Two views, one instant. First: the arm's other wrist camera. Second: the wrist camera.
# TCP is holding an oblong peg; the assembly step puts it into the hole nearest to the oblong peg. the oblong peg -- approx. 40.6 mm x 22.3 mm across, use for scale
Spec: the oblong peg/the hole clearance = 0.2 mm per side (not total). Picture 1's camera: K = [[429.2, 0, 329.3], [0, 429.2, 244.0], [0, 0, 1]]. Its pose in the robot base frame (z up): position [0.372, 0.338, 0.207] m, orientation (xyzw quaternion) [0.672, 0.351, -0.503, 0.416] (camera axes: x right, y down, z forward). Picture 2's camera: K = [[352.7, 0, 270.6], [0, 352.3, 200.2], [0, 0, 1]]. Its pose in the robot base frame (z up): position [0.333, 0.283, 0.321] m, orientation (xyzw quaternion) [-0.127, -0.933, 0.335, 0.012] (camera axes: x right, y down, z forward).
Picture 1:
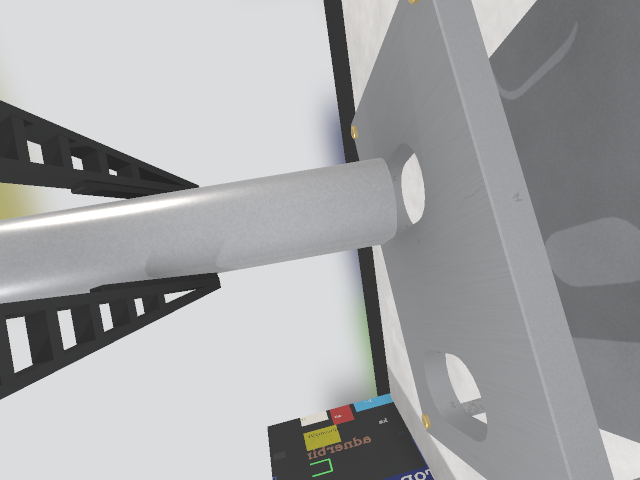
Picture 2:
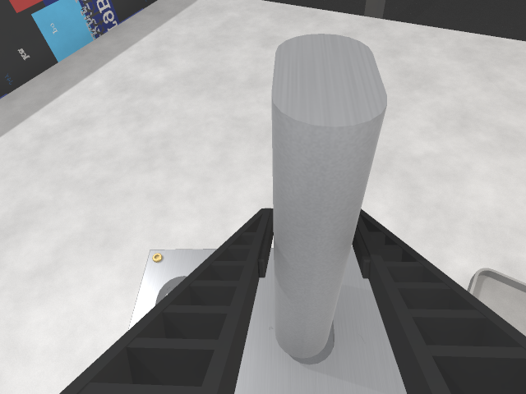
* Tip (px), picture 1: (380, 204)
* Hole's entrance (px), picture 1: (399, 192)
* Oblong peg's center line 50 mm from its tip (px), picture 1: (215, 232)
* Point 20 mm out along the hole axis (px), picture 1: (335, 204)
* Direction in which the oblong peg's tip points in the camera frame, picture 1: [0.98, -0.17, 0.06]
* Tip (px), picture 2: (301, 310)
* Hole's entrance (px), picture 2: (307, 316)
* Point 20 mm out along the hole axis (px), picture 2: (308, 297)
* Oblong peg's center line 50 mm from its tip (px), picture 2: (308, 240)
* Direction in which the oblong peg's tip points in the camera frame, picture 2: [0.01, 0.69, 0.72]
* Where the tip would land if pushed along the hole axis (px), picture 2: (301, 315)
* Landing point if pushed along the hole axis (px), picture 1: (401, 200)

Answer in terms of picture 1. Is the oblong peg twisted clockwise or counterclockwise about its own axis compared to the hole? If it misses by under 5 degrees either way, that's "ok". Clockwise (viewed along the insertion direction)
ok

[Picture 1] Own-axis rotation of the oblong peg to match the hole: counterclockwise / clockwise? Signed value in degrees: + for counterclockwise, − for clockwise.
1.6

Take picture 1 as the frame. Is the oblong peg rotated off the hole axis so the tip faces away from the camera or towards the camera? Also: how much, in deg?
Towards, 5.1 degrees

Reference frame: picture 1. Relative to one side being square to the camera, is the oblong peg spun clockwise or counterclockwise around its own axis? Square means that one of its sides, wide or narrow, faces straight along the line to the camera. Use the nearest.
Counterclockwise

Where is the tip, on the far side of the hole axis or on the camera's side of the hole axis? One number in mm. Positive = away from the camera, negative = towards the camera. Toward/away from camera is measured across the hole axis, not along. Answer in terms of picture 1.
-0.5

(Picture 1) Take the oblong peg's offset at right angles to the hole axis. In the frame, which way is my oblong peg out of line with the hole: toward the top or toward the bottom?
bottom

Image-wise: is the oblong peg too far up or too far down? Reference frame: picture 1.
Too far down

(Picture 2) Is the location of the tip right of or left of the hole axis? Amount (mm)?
Left, 2.7 mm
